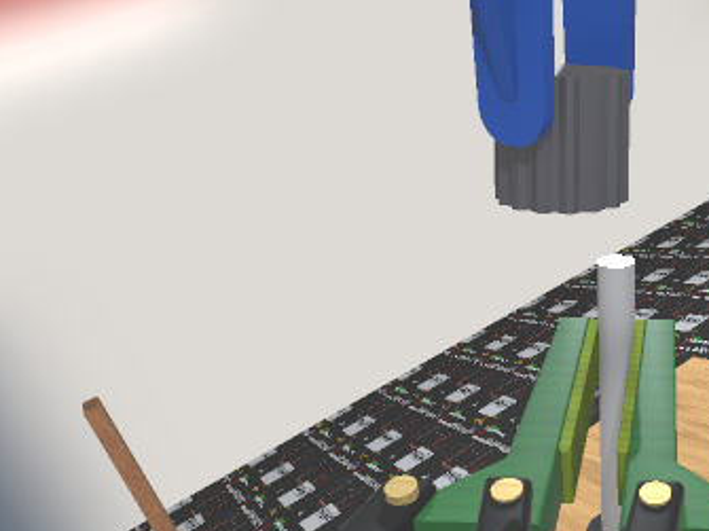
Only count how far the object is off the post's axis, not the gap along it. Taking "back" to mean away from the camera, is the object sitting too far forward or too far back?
too far forward
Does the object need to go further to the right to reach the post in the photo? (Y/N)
Y
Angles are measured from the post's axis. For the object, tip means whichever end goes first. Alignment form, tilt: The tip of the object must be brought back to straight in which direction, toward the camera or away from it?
The tip must be brought back 1.8° away from the camera.
